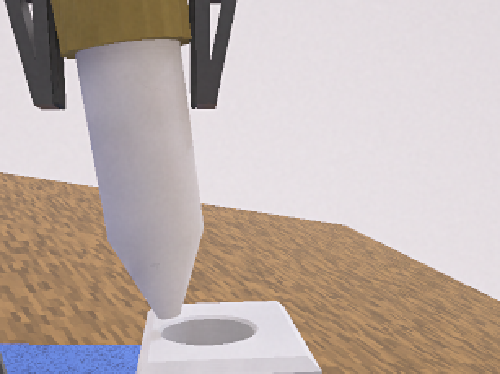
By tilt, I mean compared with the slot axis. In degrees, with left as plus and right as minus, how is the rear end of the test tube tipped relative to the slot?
+6°
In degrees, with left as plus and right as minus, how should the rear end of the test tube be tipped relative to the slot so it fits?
-6°
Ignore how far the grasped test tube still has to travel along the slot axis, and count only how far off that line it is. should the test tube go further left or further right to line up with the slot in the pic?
further right
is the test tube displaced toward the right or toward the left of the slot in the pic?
toward the left
